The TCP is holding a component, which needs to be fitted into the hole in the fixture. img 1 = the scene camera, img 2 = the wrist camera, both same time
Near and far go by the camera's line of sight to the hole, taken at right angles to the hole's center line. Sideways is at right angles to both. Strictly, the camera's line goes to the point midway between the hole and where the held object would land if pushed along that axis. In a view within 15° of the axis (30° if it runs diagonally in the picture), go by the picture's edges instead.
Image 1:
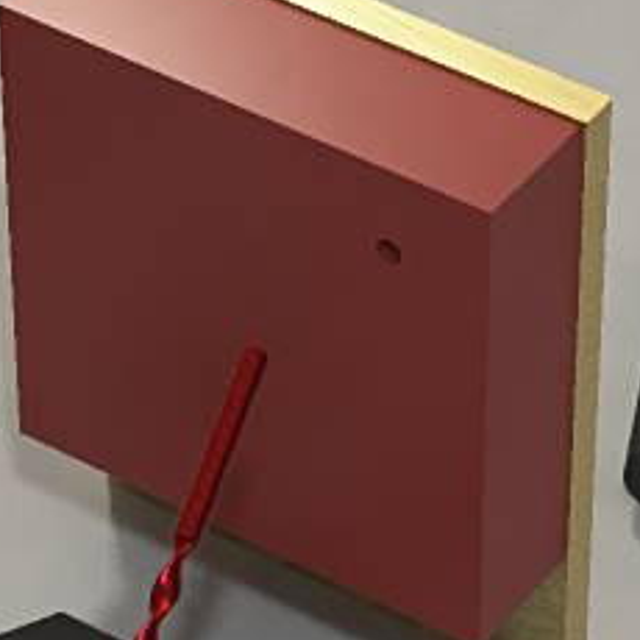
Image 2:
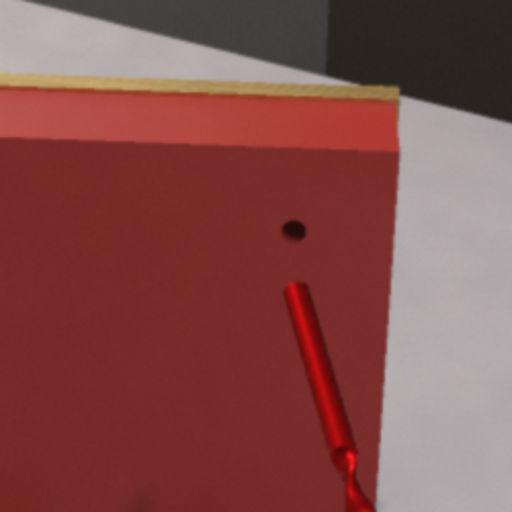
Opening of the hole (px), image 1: x=388, y=251
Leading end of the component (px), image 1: x=256, y=353
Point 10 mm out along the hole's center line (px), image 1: x=339, y=299
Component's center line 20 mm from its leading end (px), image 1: x=198, y=507
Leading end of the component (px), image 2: x=295, y=289
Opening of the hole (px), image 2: x=293, y=231
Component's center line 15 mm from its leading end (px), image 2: x=324, y=386
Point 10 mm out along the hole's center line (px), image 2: x=292, y=263
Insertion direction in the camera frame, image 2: [0.04, -0.45, 0.89]
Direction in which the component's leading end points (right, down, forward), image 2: [-0.20, -0.72, 0.67]
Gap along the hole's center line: 27.2 mm
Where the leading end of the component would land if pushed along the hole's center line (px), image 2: x=300, y=198
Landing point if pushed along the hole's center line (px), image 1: x=393, y=221

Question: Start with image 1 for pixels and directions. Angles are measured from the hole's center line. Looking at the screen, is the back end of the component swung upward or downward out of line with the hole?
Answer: downward

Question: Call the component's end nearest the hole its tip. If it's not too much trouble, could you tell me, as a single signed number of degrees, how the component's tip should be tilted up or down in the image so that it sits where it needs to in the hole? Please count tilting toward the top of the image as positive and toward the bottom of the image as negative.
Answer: -23°

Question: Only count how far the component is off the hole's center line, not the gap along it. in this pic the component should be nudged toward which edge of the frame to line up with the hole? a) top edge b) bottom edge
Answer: b

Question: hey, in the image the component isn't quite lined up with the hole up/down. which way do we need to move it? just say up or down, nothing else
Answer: down

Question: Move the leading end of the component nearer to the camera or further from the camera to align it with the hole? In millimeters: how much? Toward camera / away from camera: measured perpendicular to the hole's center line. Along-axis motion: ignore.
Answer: Further, 4.5 mm

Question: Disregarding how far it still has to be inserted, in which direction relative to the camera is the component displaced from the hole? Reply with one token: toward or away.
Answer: toward
